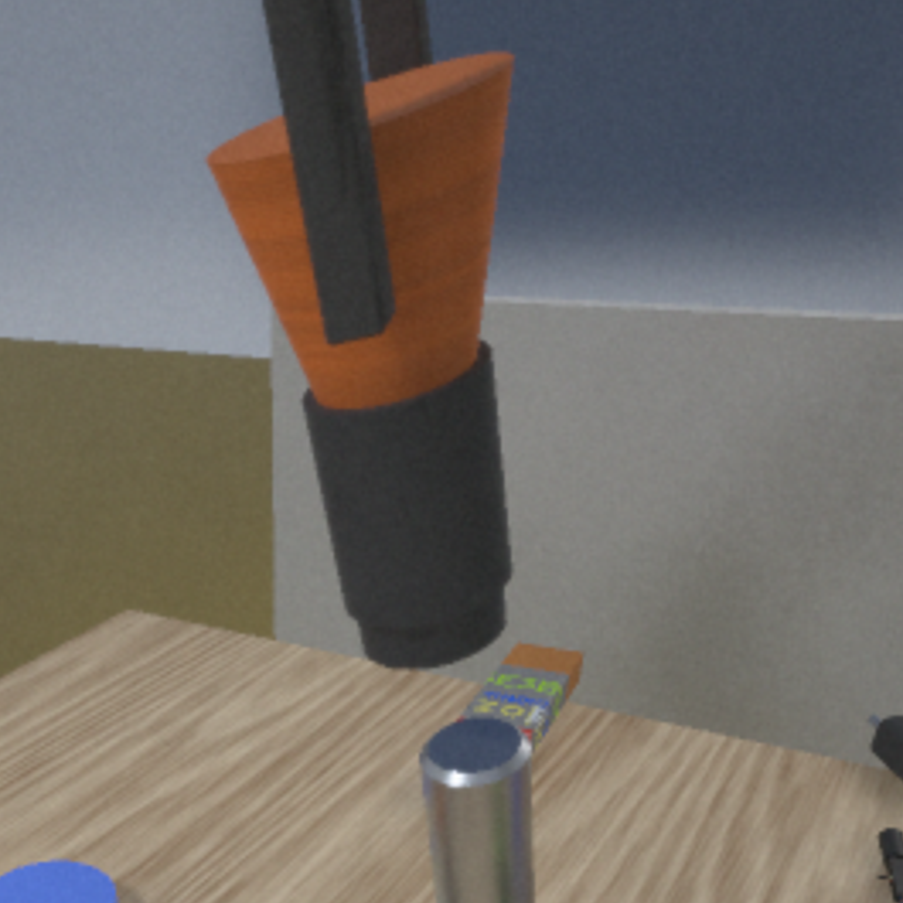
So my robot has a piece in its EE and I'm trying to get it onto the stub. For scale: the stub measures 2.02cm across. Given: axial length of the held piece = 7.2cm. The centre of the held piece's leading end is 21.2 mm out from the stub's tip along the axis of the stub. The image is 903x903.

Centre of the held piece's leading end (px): [433, 632]
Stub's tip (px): [473, 744]
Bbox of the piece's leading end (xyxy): [363, 596, 506, 671]
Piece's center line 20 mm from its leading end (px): [416, 517]
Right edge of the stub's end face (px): [521, 738]
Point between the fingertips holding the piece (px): [394, 273]
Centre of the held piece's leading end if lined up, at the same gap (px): [466, 640]
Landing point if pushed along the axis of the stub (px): [443, 735]
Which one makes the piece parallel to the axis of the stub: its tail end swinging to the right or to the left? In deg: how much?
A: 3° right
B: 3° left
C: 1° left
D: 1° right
A
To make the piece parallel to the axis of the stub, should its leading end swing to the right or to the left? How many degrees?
3° left
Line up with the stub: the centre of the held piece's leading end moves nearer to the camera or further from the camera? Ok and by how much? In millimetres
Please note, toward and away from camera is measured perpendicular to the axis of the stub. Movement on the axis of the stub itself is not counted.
4.1 mm nearer
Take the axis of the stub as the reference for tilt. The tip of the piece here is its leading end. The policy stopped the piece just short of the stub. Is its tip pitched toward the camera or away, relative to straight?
Its tip is pitched toward the camera.
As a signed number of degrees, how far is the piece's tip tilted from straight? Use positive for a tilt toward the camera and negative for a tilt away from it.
+3°
